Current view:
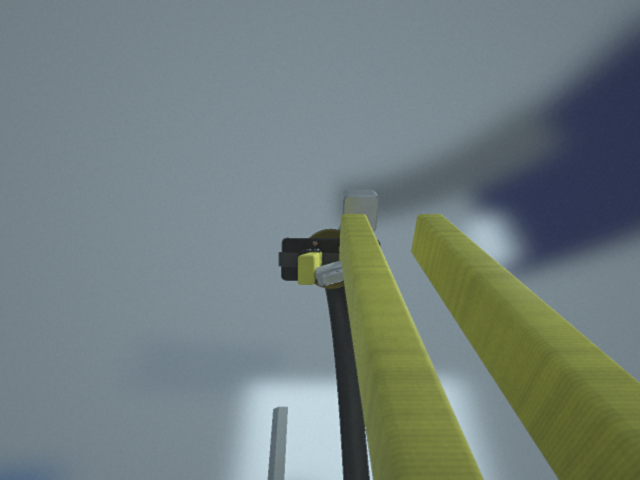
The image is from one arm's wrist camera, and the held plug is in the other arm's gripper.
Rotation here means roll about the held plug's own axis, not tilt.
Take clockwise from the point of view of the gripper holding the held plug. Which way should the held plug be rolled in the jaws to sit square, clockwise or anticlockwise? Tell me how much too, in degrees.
Anticlockwise, 17°
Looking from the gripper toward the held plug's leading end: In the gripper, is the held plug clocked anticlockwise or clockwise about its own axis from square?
Clockwise
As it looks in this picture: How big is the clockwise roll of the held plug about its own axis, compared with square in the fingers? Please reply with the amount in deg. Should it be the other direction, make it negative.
-17
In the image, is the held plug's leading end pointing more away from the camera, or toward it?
Toward
